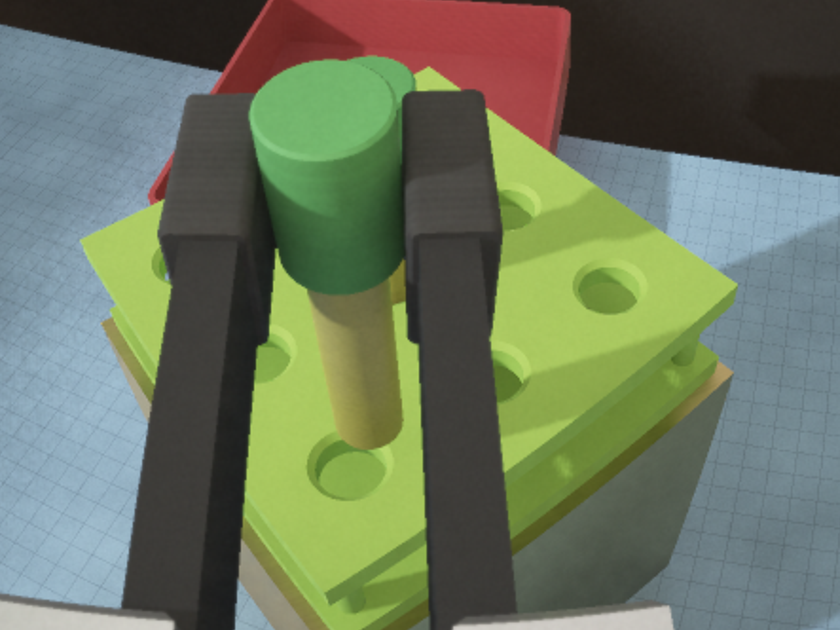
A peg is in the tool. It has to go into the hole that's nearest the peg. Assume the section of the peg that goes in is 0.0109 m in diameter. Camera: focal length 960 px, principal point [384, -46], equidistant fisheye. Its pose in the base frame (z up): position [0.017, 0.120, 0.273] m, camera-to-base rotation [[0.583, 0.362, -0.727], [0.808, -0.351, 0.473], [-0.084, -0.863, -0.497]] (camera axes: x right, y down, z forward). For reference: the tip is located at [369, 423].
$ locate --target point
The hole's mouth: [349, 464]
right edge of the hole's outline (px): [385, 457]
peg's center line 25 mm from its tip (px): [356, 340]
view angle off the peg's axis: 29°
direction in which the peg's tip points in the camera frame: [0.06, 0.83, 0.55]
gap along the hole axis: 6.6 mm
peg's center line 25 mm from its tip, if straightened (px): [352, 331]
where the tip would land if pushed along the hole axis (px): [373, 443]

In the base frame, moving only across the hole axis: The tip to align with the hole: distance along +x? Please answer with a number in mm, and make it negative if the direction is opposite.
+1.0

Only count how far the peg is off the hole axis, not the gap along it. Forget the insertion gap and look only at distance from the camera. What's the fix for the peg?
Move it toward the camera.

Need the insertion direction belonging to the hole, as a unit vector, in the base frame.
[0.00, 0.00, -1.00]

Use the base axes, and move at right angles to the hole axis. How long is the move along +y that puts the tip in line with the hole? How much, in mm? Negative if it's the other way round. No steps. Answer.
-5.4

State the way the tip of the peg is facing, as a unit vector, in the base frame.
[-0.07, 0.02, -1.00]

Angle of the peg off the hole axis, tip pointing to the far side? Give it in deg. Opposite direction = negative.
+4

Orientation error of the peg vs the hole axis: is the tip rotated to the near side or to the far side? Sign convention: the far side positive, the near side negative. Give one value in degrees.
+4

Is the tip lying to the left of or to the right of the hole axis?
right

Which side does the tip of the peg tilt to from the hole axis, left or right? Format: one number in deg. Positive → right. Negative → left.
-1
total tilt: 4°
